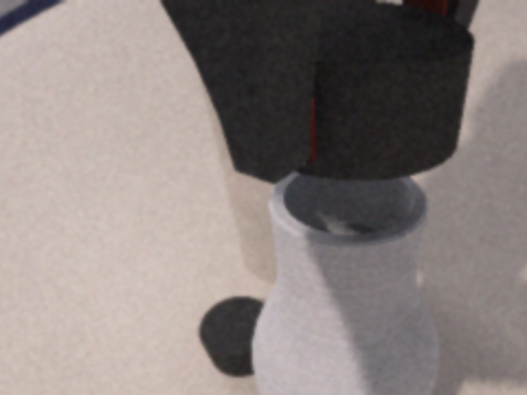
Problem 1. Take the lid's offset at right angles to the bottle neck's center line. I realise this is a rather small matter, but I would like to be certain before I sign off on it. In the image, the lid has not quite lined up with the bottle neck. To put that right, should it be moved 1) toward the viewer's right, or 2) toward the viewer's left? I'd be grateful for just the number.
2
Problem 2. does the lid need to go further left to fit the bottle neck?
yes
